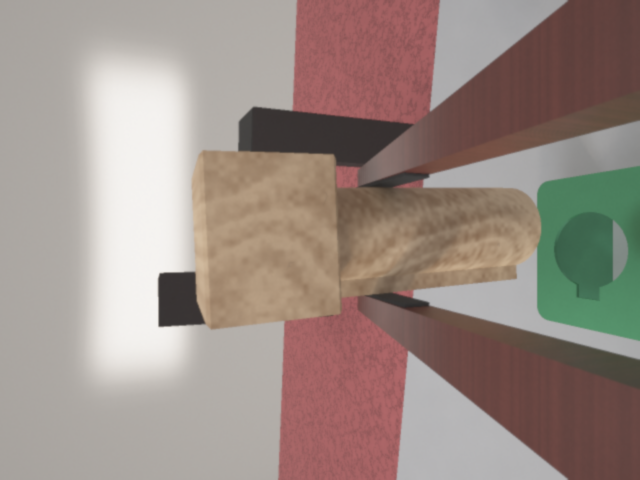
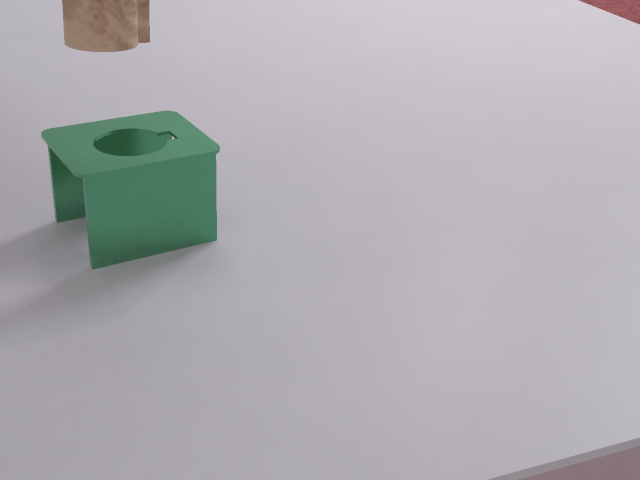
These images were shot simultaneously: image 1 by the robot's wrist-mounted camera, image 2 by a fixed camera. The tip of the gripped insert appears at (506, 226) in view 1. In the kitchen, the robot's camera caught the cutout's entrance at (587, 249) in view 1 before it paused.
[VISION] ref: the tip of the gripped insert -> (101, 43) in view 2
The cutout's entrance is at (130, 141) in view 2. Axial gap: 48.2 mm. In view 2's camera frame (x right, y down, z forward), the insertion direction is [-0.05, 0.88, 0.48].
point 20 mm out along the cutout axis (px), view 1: (554, 250)
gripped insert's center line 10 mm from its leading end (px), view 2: (100, 20)
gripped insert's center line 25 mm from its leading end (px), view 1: (457, 229)

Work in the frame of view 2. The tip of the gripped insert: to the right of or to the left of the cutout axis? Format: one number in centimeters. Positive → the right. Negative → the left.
-1.0

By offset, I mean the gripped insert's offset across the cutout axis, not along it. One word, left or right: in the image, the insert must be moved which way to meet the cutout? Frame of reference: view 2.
right

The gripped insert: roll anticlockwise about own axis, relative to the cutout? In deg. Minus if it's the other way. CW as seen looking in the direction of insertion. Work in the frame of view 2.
0

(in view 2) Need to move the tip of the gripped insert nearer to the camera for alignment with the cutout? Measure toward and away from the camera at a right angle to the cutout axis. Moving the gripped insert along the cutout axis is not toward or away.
no
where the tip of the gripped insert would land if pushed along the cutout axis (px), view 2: (108, 143)
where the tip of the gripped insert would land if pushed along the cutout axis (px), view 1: (591, 228)
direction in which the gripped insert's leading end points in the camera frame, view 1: [0.94, -0.05, 0.35]

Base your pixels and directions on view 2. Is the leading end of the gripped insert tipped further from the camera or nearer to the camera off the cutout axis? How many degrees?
nearer, 3°

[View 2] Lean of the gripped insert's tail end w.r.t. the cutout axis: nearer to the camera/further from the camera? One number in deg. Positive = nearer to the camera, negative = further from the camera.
-3

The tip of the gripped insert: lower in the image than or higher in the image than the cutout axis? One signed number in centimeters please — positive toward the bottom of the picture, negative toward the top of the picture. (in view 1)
-1.0

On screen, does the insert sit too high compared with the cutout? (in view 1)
Yes
